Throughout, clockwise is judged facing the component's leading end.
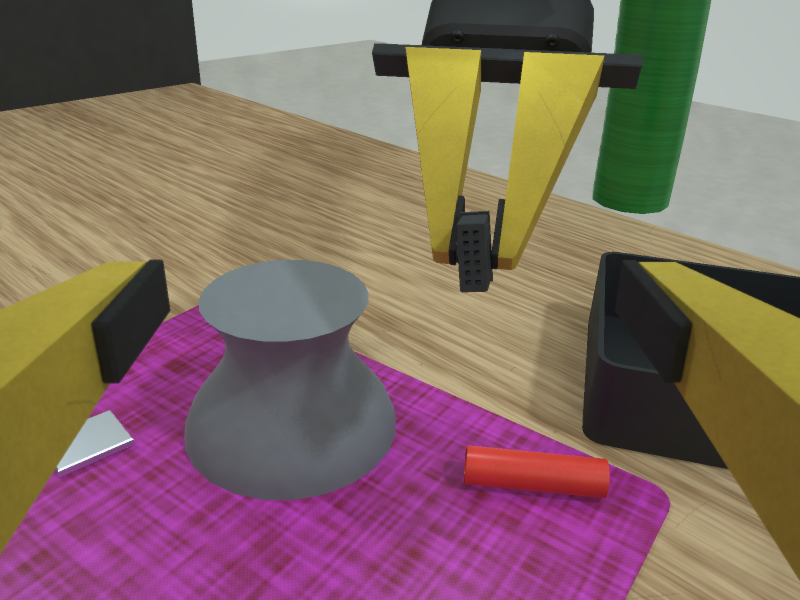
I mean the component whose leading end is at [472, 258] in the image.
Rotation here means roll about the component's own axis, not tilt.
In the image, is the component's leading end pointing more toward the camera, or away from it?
toward

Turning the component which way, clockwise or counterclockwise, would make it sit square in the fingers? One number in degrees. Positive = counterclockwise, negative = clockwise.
-8

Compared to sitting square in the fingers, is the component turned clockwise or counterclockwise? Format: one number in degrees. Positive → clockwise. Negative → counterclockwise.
-8
